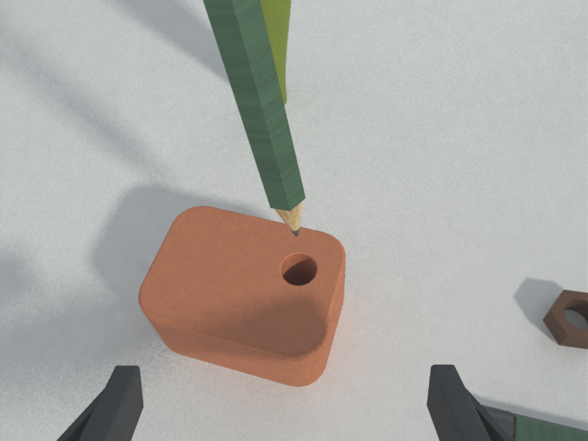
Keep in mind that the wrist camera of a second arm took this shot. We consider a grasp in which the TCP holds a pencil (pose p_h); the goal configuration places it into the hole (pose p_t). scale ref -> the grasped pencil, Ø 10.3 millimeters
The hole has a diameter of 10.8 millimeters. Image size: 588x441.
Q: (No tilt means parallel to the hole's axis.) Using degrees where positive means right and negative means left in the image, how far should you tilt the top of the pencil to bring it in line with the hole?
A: 6°

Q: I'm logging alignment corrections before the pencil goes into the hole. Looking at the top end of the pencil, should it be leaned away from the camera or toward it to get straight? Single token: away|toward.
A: toward

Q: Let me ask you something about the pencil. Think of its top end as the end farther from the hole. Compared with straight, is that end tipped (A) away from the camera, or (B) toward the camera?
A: A

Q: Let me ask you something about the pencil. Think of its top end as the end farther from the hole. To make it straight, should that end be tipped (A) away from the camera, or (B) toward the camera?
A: B
